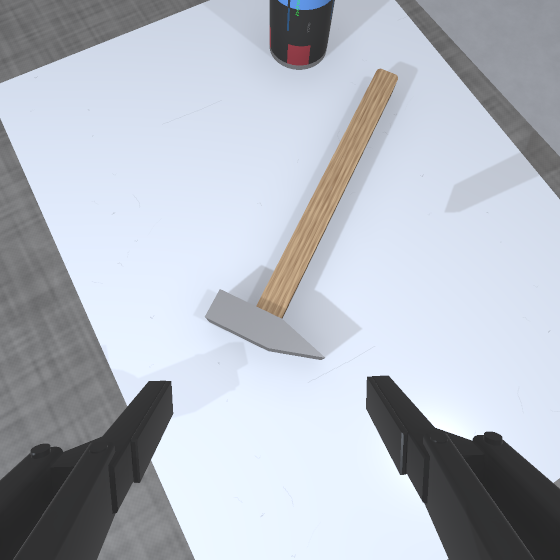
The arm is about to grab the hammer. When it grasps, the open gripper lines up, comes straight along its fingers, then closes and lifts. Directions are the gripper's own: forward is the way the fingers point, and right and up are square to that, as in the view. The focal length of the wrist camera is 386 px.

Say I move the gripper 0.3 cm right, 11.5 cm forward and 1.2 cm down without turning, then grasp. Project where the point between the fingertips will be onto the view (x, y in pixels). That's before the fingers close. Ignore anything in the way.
[273, 335]

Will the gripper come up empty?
No

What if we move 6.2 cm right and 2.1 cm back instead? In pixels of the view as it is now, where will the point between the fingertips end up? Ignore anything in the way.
[448, 417]

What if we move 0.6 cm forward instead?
[270, 387]

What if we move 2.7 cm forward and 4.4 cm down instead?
[271, 453]

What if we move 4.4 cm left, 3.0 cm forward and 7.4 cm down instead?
[185, 507]

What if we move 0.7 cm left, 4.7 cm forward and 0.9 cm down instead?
[257, 370]

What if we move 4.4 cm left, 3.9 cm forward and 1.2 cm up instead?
[179, 336]
